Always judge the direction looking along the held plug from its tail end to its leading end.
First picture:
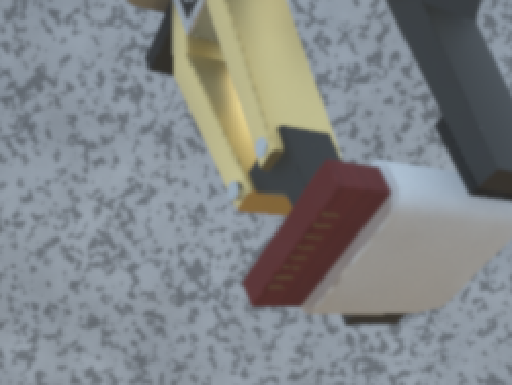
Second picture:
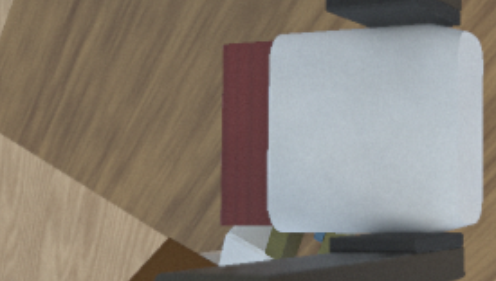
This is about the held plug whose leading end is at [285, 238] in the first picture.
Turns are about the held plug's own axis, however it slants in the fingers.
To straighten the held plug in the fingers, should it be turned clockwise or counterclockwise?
Counterclockwise

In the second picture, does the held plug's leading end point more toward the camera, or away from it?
Away

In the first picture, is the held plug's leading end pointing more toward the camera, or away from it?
Toward
